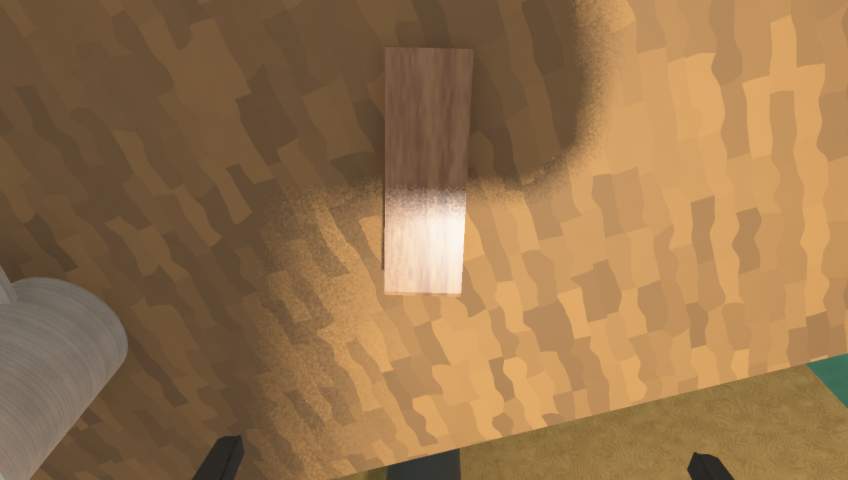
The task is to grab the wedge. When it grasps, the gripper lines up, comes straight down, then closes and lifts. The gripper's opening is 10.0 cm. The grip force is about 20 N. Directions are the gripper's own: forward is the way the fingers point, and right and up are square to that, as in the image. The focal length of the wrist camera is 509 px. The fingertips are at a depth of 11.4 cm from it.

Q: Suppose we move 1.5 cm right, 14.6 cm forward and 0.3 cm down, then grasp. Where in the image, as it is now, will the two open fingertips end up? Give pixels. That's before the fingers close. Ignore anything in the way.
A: (378, 201) and (587, 208)

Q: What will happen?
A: It's held firmly, and lifts cleanly.

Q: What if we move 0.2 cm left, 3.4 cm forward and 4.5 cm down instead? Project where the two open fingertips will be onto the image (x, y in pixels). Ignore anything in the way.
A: (290, 453) and (599, 465)

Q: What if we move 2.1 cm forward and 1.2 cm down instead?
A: (275, 413) and (643, 427)

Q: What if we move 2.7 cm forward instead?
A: (275, 360) and (644, 374)

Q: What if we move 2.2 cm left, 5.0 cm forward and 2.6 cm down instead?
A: (239, 372) and (536, 383)

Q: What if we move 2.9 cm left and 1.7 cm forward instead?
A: (150, 385) and (544, 400)
